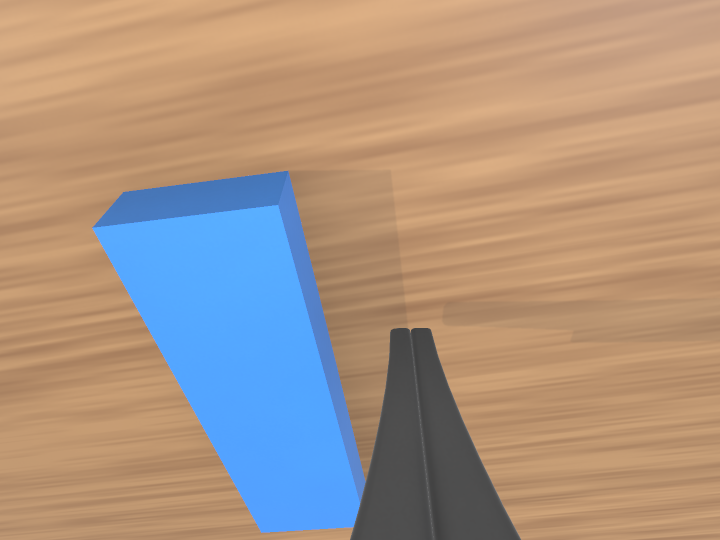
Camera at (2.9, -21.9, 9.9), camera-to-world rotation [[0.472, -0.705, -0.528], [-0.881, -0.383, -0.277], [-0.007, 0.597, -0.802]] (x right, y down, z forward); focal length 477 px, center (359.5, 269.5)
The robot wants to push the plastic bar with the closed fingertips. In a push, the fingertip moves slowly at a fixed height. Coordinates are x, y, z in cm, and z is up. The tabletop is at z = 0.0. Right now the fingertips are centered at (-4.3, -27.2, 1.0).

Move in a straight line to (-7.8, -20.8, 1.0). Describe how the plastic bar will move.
It slides, and turns counterclockwise by about 40° (seen from above).

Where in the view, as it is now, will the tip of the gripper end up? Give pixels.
(129, 338)
